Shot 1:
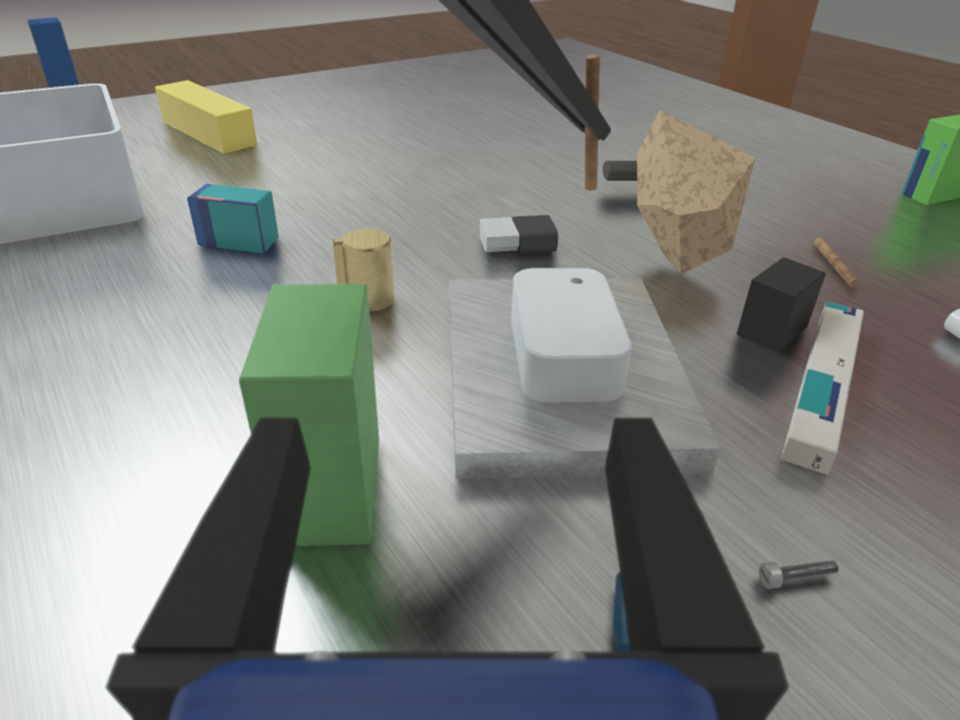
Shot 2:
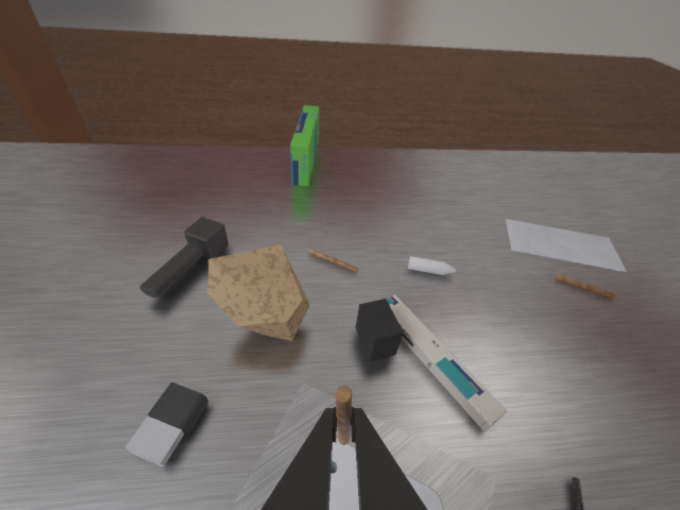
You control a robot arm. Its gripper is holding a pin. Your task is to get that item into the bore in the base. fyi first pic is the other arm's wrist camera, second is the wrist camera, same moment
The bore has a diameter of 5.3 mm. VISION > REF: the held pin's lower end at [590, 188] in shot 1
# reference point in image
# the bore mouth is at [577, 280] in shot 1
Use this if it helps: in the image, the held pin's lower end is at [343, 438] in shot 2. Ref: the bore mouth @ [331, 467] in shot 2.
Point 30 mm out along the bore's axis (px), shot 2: [335, 446]
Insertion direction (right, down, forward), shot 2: [-0.07, 0.71, 0.70]
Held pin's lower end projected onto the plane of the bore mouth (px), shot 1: [579, 283]
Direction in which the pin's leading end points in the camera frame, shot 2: [0.01, 0.67, 0.74]

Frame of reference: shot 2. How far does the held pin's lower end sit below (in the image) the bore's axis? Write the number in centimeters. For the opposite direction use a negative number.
+0.1
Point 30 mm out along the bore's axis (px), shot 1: [584, 213]
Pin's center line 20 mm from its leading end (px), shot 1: [591, 135]

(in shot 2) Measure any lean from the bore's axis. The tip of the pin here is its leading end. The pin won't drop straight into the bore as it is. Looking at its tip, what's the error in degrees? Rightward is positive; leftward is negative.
+4.4°

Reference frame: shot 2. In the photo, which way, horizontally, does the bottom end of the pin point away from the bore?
Right
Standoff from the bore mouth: 4.1 cm
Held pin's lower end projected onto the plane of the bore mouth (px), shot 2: [337, 468]
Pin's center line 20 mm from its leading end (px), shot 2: [343, 422]

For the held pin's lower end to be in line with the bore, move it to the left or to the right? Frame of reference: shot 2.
Left

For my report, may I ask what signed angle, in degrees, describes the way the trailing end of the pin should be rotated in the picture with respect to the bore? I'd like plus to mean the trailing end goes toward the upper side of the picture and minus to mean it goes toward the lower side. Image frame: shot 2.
+3.7°
